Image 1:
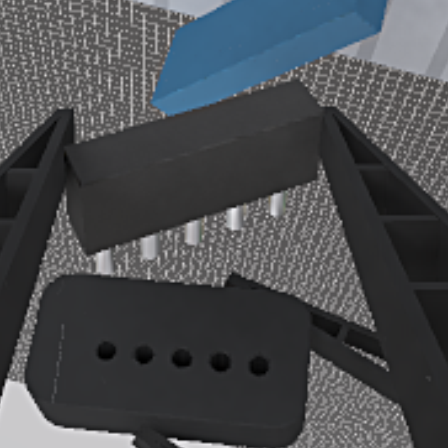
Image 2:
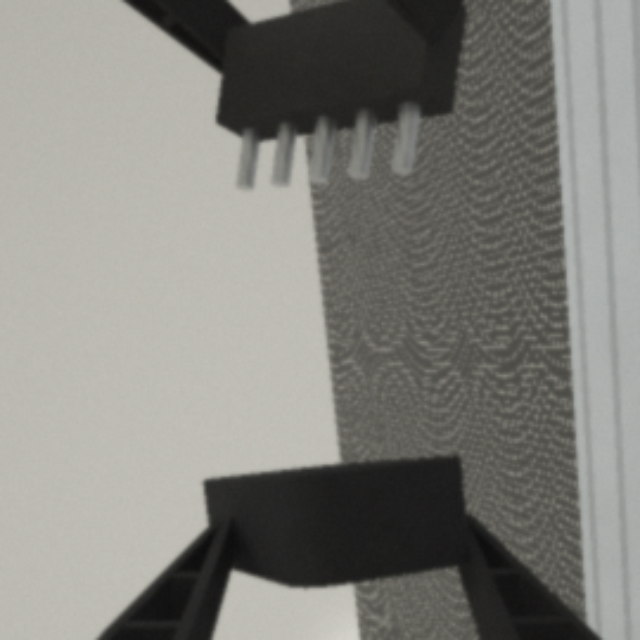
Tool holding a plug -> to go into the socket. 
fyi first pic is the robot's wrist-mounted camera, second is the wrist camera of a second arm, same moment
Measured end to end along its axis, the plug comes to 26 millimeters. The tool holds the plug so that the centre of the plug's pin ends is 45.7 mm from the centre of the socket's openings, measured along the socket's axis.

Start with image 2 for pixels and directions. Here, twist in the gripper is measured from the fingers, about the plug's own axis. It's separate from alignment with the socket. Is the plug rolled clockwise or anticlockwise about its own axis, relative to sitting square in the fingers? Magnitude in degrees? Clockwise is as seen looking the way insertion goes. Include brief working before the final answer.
Across its leading end, its midline runs from [238, 188] to [409, 170]
Square in the fingers, that would run from [272, 202] to [373, 153]
So it's rolled about 24° anticlockwise
Answer: 24 degrees anticlockwise

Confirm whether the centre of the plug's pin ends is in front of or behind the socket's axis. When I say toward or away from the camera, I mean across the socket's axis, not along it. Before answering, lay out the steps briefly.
Image 2: leading end at [318, 180], socket at [311, 469]
Image 1: leading end at [193, 237], socket at [181, 357]
Let g be the gap along the axis, d the offset away from image 2's camera, and s the offset to the right in image 2
s ≈ 6.3 mm
In image 2 it looks 45.6 mm out along the axis: 1.0 g + 0.02 d = 45.6
In image 1 it looks 5.8 mm across the axis (right is positive): -0.78 d + 0.62 s = 5.8
Solving: g = 45.6 mm, d = -2.4 mm
Answer: in front

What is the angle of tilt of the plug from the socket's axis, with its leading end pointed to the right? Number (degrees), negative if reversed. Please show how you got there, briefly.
Leading end at [318, 180]
20 mm back along its center line: [336, 53]
If it were straight, that would be at [303, 50]
The difference has a component of 31.8 px to the right
At about 6.33 px/mm, that's 31.8 / 6.33 = 5.0 mm
Its back end leans asin(5.0 / 20) = 14° that way, so its leading end points to the left
Answer: -14

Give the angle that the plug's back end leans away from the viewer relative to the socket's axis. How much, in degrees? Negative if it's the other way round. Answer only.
3

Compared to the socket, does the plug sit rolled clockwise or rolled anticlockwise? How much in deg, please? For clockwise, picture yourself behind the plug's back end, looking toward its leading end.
32 degrees anticlockwise

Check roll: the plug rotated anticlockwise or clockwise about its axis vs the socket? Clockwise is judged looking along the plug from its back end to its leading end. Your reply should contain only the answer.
anticlockwise
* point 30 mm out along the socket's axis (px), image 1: [170, 299]
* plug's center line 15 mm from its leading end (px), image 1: [195, 176]
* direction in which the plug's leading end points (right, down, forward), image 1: [-0.02, 0.75, 0.66]
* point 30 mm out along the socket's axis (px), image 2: [290, 286]
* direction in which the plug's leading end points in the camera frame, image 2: [-0.14, 0.99, 0.04]
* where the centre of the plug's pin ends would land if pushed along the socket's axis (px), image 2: [349, 465]
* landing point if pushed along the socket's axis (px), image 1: [206, 336]

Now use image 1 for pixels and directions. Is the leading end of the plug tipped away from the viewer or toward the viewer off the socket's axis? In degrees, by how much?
13 degrees toward

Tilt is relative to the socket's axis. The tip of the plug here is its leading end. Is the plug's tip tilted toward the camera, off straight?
Yes.
